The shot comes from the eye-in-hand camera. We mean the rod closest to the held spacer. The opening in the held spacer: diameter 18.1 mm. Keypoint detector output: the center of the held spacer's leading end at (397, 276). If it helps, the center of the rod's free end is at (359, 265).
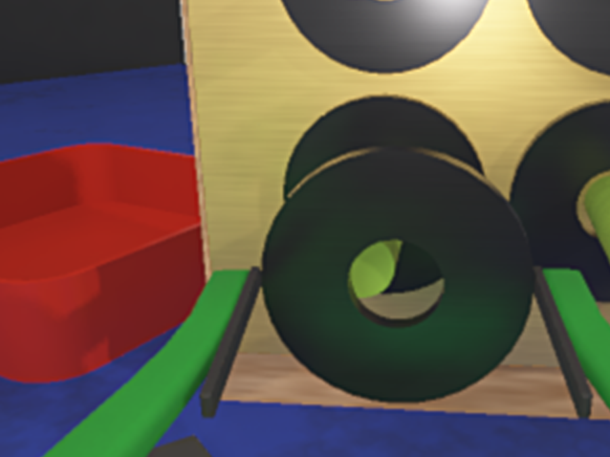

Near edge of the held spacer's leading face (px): (436, 151)
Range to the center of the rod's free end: 15.0 cm
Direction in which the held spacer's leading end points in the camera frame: [0.08, -0.35, 0.93]
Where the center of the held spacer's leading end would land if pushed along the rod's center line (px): (397, 274)

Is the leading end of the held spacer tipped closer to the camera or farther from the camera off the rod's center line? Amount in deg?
0°

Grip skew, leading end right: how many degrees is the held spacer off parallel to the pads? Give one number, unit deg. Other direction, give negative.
5
